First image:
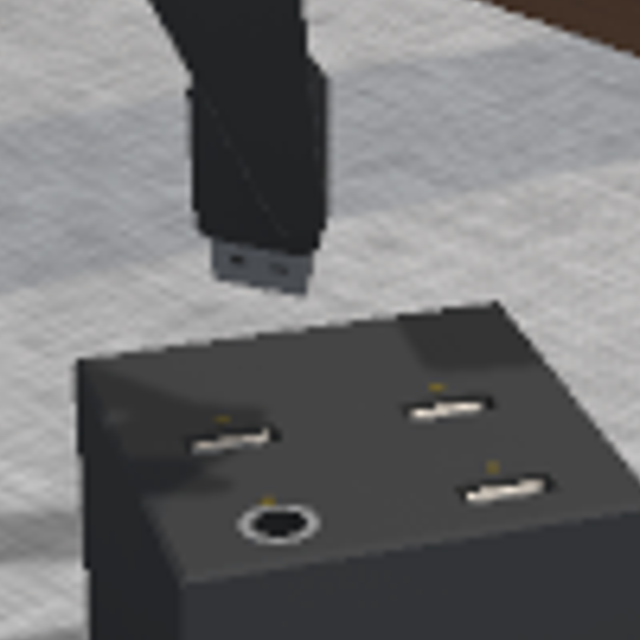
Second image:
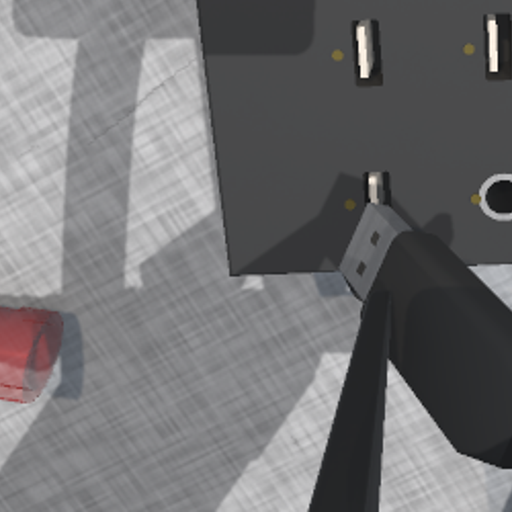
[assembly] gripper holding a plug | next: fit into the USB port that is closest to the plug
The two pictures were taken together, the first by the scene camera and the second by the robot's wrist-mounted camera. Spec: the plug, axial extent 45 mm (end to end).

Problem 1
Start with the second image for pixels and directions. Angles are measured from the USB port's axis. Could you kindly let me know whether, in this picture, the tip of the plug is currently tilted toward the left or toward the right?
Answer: The tip is tilted toward the left.
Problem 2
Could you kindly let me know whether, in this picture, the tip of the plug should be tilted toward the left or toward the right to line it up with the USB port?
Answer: The tip should be tilted toward the right.
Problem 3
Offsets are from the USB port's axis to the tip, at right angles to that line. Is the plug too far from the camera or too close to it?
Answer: Too close to the camera, by 4.7 mm.
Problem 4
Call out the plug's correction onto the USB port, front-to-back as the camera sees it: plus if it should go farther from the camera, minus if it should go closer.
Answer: +4.7 mm
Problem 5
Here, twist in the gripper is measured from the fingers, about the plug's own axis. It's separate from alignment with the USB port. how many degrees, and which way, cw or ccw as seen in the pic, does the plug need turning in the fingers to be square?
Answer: 30° ccw
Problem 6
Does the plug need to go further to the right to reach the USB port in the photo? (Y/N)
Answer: Y
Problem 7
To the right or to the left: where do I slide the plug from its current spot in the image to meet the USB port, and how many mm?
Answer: To the right, 1.2 mm
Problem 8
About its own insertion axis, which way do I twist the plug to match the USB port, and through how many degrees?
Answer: Counterclockwise, through 30 degrees.
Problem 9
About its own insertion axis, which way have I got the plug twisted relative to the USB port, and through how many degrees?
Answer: Clockwise, through 30 degrees.
